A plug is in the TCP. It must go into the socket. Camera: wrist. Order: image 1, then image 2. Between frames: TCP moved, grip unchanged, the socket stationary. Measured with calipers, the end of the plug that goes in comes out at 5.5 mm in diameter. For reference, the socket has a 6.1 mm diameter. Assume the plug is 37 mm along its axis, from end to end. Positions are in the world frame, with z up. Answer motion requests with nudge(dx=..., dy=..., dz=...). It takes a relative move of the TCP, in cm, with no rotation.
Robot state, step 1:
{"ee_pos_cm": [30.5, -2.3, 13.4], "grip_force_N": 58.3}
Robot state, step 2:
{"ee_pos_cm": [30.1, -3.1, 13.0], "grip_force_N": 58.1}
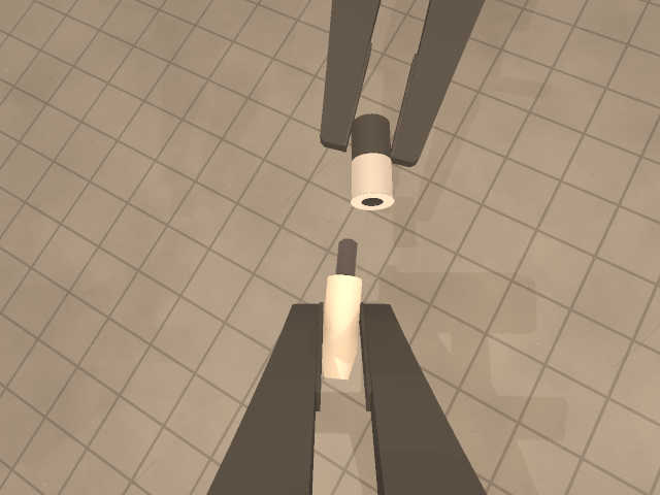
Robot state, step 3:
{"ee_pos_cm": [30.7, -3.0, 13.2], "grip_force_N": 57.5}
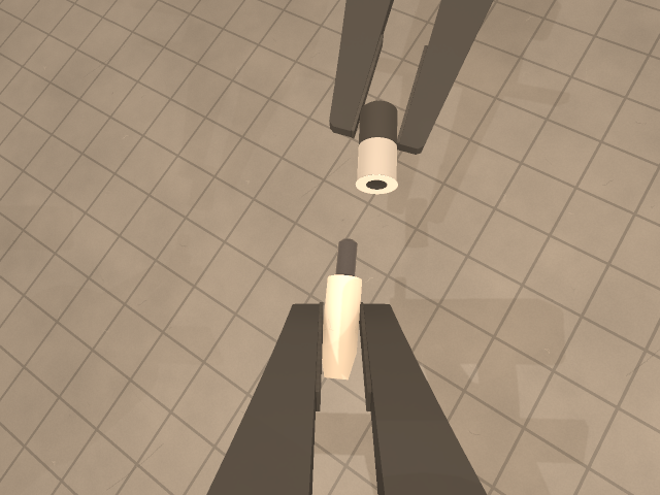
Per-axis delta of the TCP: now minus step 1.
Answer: [0.2, -0.7, -0.2]
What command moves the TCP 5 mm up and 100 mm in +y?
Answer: nudge(dx=0.0, dy=10.0, dz=0.5)
